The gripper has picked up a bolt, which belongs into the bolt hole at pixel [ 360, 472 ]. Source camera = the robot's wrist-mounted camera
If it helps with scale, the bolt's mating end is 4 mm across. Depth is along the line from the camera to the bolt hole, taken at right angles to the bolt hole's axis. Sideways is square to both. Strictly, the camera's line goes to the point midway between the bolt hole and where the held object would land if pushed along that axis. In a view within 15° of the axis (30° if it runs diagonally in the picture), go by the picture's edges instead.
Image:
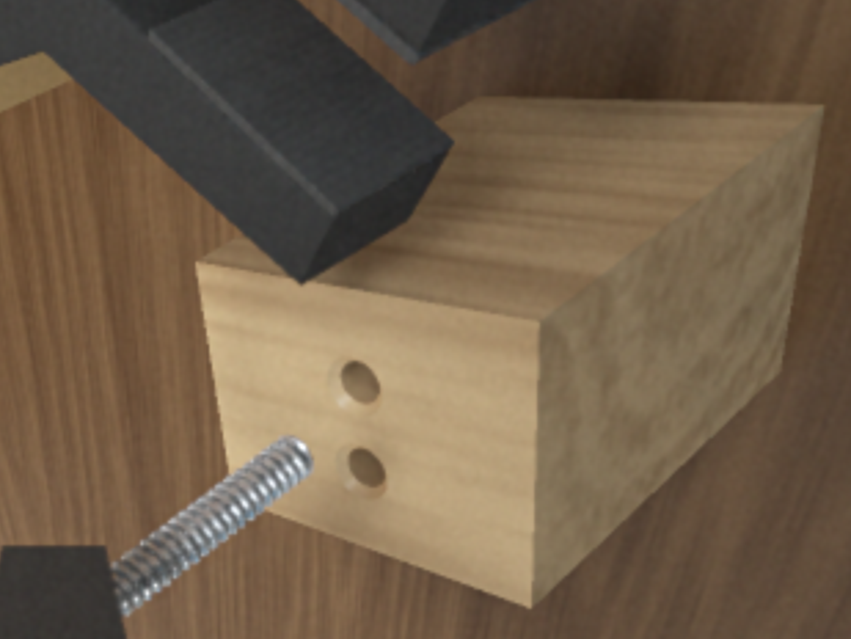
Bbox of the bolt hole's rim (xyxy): [342, 452, 379, 491]
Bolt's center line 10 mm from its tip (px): (207, 522)
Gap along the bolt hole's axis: 15.9 mm
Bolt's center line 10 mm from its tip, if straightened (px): (213, 515)
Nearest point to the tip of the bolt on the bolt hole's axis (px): (252, 555)
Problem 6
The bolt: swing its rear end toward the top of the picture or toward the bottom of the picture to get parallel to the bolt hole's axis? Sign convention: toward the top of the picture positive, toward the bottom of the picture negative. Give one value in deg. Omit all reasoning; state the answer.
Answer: 1
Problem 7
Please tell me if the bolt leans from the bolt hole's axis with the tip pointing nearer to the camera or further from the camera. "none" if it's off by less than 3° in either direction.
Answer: Nearer
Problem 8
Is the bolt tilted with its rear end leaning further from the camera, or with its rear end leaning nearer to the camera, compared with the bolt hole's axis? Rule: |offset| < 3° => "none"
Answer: Further
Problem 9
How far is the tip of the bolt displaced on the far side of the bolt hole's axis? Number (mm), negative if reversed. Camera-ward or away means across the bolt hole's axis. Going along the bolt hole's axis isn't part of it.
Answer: -13.9
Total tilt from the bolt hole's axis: 8°
